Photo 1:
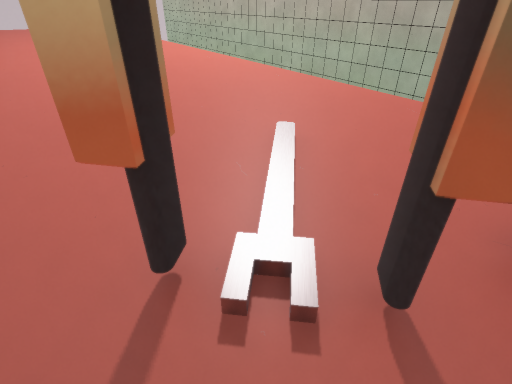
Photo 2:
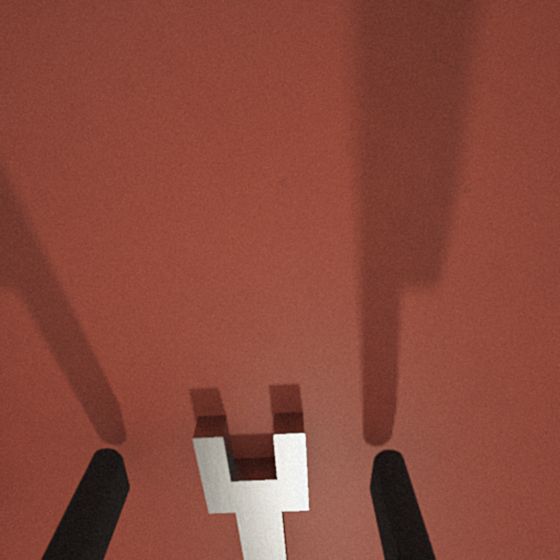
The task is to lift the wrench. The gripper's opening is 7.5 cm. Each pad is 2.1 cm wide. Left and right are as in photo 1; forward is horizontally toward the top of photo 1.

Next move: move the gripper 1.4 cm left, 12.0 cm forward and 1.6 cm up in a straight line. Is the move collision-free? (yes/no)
yes
